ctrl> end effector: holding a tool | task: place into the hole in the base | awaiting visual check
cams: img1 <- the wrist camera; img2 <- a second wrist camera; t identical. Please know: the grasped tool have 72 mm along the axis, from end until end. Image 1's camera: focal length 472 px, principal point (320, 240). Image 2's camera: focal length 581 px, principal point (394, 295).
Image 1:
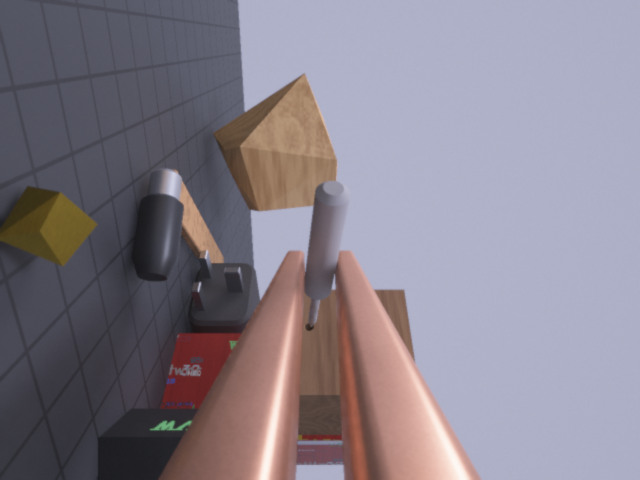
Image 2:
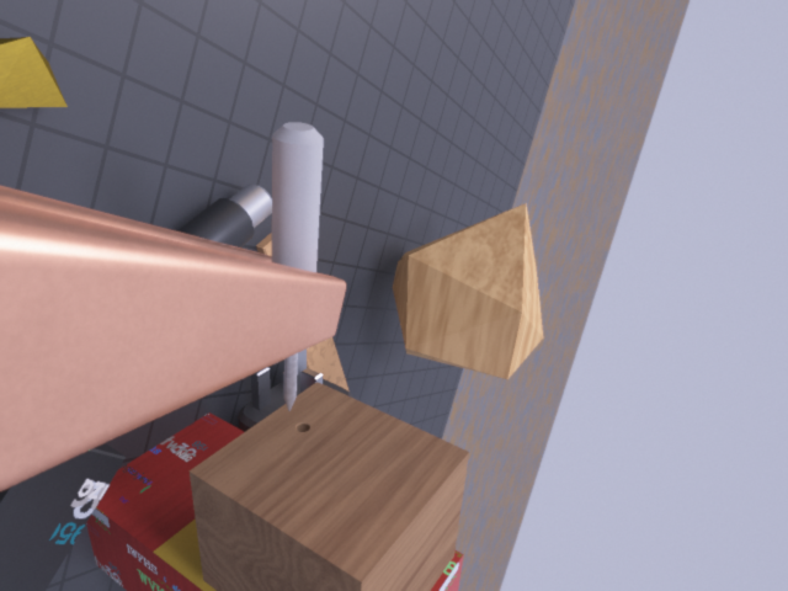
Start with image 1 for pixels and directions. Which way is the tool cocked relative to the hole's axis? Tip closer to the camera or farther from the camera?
Farther

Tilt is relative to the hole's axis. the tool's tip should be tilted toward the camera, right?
yes

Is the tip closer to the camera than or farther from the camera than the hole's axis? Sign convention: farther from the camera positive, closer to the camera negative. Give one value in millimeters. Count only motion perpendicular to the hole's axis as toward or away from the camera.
-6.2

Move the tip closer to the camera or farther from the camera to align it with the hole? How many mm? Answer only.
Farther, 6.2 mm

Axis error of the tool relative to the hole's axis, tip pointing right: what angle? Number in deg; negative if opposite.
-5
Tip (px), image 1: (311, 326)
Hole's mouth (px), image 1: (309, 326)
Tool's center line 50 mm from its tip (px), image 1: (324, 242)
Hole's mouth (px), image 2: (302, 427)
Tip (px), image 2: (289, 410)
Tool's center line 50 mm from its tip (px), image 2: (295, 233)
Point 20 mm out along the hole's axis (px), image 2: (301, 365)
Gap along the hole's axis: 9.9 mm
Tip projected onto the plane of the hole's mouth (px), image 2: (290, 441)
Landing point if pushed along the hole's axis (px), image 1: (311, 340)

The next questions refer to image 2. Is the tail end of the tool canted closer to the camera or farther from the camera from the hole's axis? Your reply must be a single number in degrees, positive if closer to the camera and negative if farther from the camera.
5
